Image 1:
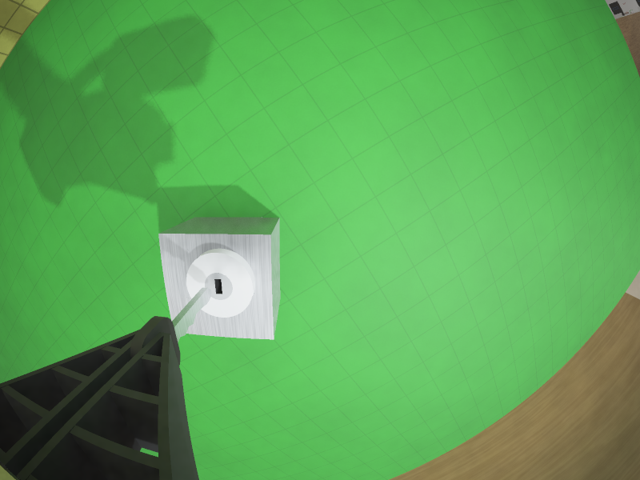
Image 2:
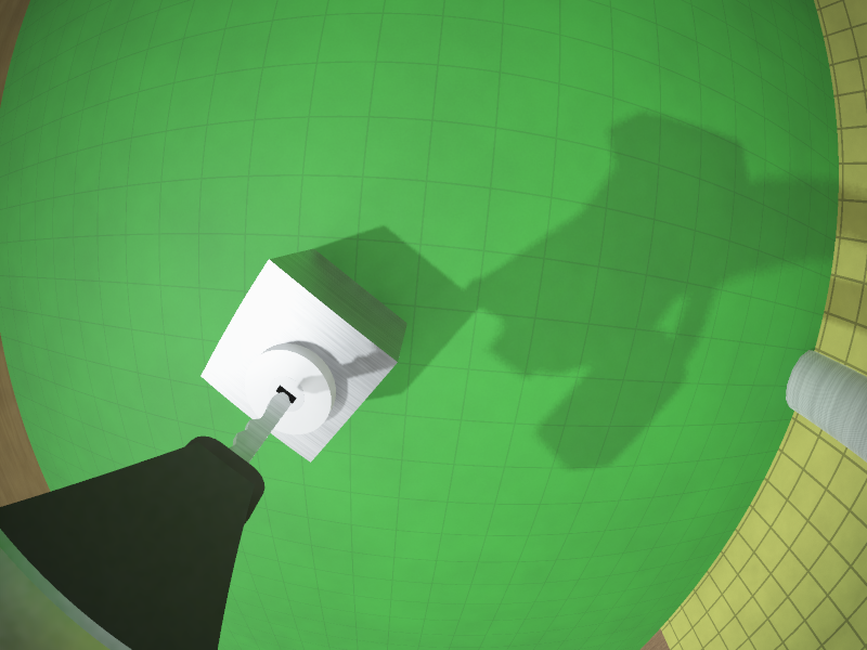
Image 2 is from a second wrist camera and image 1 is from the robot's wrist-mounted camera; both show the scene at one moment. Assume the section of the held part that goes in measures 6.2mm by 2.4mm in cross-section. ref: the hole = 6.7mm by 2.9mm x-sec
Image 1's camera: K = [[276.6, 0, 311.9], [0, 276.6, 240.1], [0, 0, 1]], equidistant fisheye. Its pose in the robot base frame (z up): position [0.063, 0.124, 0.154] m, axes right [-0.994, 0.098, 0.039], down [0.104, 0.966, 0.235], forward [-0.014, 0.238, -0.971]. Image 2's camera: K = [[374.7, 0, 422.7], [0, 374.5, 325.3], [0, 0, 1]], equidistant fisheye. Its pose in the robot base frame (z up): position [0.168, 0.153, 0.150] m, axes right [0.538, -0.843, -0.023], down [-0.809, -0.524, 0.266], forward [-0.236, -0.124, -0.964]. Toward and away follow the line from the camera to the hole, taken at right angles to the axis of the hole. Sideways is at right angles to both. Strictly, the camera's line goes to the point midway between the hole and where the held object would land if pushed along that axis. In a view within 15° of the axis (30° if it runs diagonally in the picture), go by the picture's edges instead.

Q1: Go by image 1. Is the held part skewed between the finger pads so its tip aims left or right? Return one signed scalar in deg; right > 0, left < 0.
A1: 0

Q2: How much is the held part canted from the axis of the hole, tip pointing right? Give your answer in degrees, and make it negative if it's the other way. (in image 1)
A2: 2

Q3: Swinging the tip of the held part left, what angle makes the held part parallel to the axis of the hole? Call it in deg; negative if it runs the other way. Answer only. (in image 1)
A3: 2
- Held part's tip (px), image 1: [208, 291]
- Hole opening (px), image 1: [218, 286]
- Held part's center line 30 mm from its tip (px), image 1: [176, 331]
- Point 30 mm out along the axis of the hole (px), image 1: [193, 322]
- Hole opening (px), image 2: [286, 394]
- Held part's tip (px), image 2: [283, 396]
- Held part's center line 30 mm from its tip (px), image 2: [240, 450]
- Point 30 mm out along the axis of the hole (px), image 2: [245, 446]
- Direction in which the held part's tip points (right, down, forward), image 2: [0.00, -0.24, 0.97]
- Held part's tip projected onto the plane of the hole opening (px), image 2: [290, 388]
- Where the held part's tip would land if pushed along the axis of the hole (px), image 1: [212, 286]
